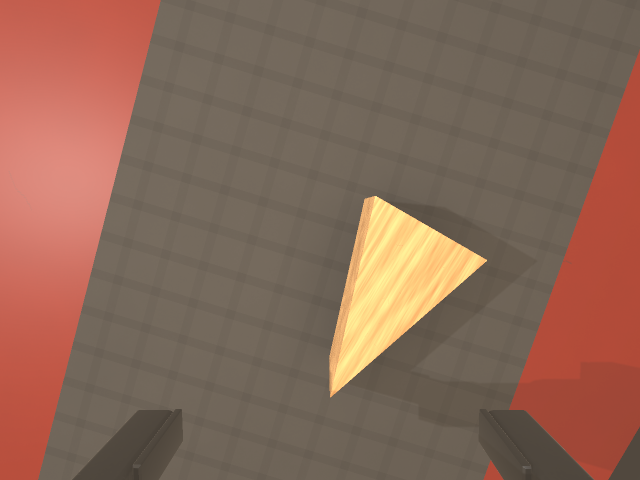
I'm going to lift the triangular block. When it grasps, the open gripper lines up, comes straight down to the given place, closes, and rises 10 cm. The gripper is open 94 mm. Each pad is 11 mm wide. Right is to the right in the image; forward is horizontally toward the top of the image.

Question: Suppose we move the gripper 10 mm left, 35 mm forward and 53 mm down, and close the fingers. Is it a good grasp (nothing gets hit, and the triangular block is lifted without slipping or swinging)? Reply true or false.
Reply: false
